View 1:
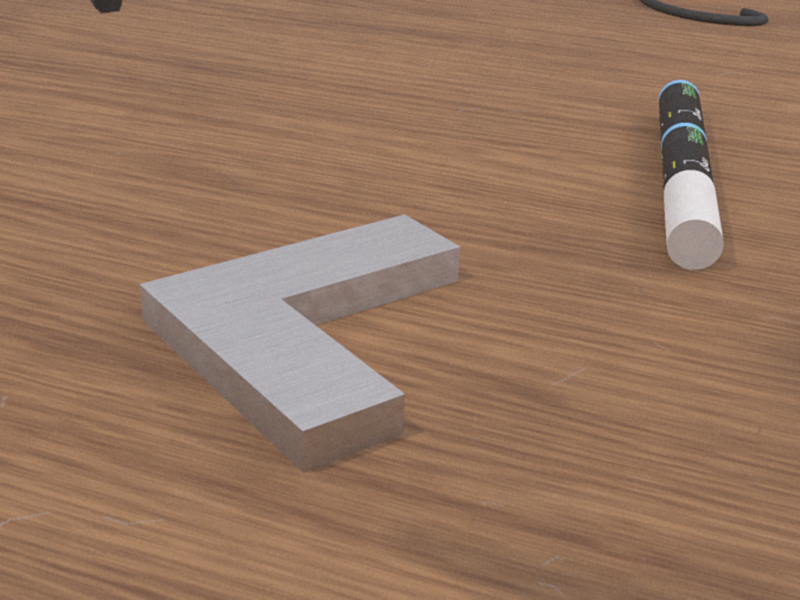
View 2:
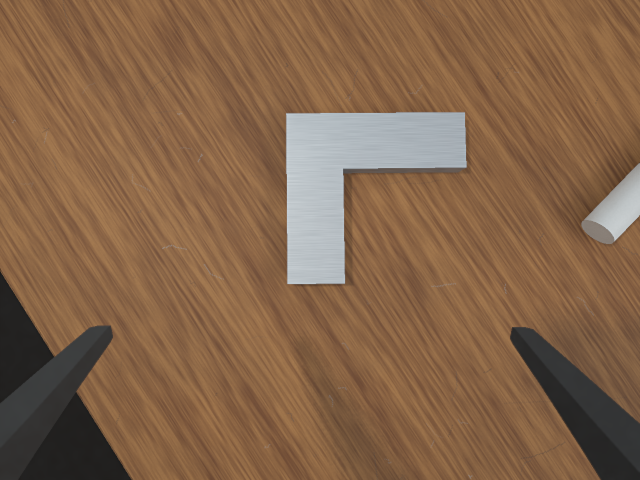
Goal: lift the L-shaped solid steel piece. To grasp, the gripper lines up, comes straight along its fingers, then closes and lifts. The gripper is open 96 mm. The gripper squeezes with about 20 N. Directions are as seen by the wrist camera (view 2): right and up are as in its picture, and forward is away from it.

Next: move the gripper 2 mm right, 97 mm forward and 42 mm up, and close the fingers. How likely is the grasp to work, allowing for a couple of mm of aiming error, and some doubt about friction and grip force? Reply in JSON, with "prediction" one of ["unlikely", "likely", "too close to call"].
{"prediction": "too close to call"}

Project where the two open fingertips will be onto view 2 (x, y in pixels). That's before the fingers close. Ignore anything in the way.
(217, 196) and (421, 197)

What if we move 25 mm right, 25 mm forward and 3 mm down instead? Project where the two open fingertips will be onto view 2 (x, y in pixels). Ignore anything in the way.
(238, 322) and (557, 323)

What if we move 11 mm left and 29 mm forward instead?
(121, 311) and (433, 312)
